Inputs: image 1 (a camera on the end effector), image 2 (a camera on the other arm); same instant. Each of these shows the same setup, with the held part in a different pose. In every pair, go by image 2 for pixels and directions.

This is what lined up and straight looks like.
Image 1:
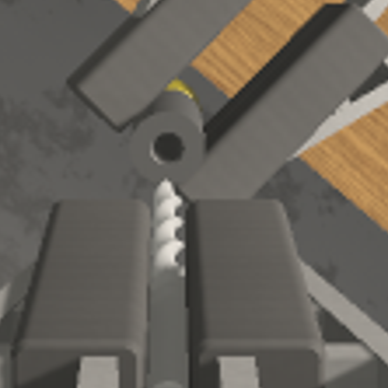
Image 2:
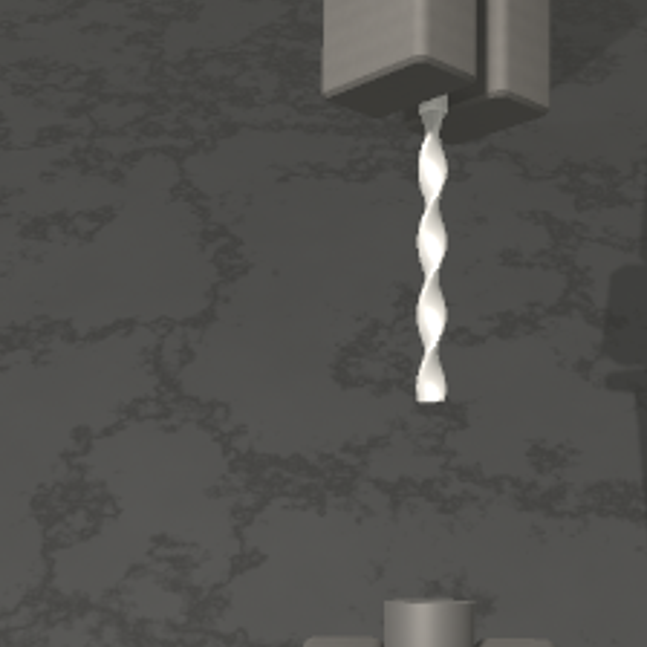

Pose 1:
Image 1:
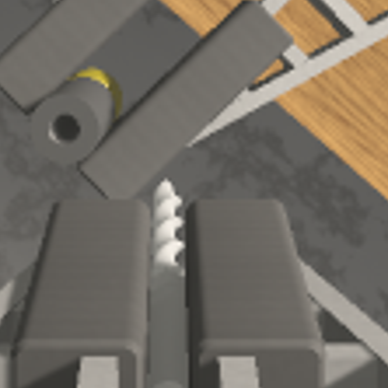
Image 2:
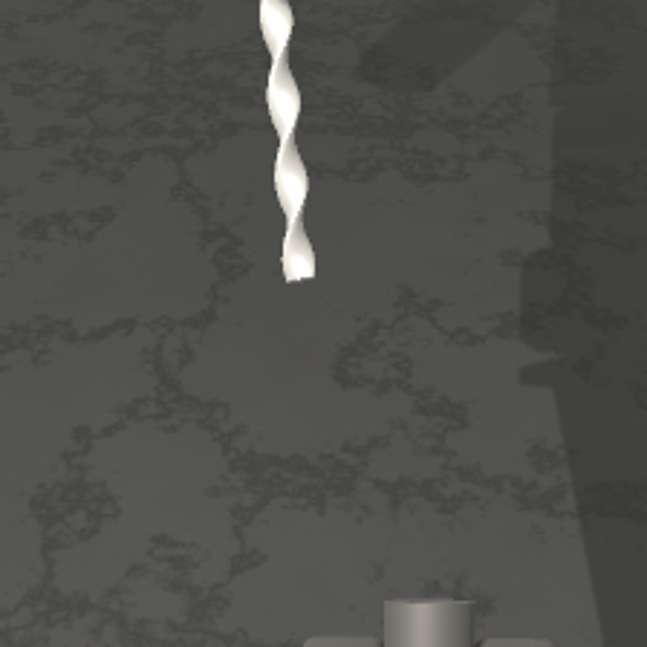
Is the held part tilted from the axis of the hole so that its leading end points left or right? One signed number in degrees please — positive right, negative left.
+6

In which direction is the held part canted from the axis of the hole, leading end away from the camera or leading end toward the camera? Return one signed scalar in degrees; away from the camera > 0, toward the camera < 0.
+3

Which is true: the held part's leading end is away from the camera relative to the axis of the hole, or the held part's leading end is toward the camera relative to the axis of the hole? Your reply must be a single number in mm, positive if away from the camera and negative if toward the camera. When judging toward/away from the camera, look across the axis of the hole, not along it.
-12

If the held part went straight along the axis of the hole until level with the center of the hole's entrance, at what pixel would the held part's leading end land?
(295, 605)

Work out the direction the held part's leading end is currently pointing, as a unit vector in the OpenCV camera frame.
[0.09, 1.00, -0.01]

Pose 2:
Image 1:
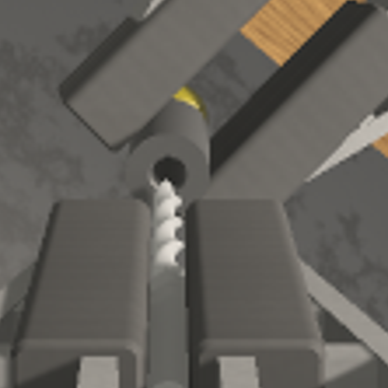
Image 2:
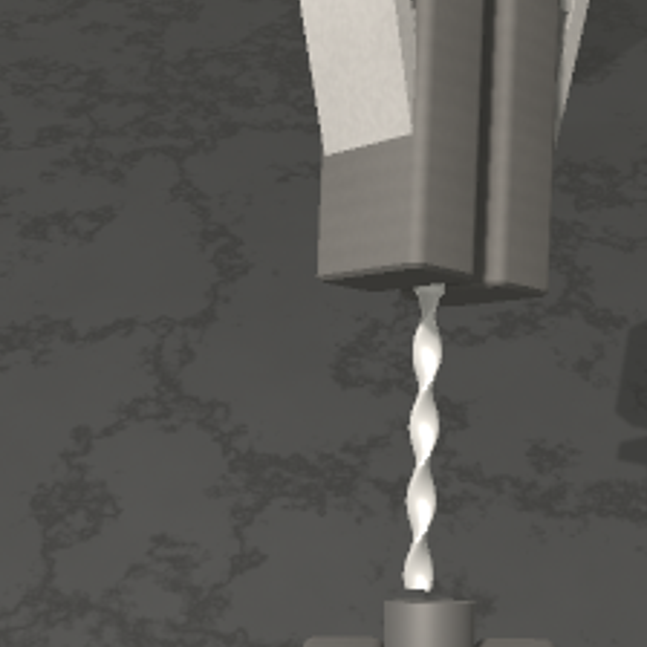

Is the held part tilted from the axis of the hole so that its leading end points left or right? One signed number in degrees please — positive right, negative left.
-2

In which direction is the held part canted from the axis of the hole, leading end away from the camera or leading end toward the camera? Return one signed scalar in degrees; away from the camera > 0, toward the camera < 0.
+3

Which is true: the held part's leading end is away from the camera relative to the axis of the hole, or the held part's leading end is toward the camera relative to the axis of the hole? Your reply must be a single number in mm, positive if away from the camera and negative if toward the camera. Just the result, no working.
+1

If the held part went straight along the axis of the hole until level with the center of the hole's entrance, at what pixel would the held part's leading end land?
(417, 600)

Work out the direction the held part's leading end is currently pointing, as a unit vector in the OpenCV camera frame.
[-0.04, 1.00, -0.01]

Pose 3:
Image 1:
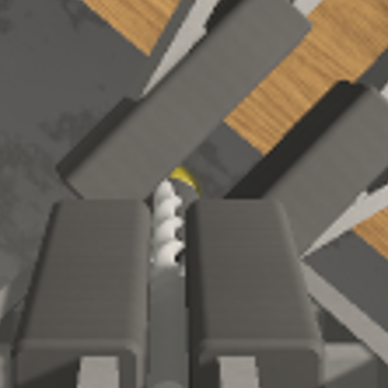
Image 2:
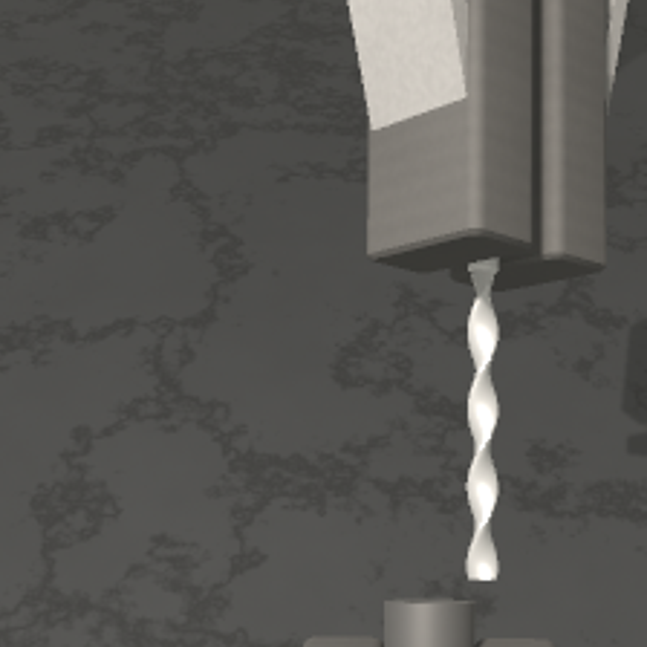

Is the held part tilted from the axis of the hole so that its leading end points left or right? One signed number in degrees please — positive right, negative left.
0

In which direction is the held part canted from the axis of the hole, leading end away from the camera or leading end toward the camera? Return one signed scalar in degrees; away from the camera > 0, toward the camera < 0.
0

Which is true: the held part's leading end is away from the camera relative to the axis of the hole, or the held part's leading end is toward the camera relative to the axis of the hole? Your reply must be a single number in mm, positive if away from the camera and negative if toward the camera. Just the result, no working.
-5

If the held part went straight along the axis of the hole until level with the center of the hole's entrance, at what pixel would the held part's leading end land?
(482, 604)

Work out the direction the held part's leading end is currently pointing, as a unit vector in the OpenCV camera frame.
[-0.01, 1.00, -0.07]
